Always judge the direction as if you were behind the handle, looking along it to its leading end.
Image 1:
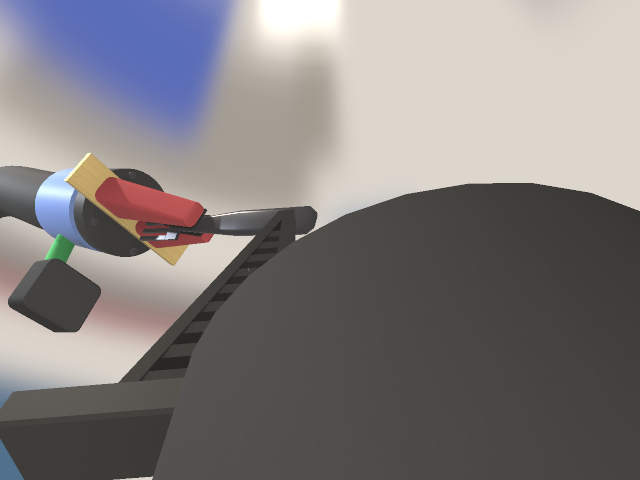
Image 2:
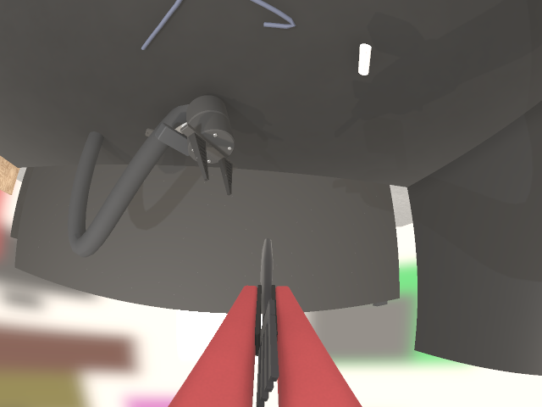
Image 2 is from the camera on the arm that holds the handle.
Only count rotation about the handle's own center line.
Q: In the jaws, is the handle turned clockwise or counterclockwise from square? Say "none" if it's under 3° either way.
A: Clockwise
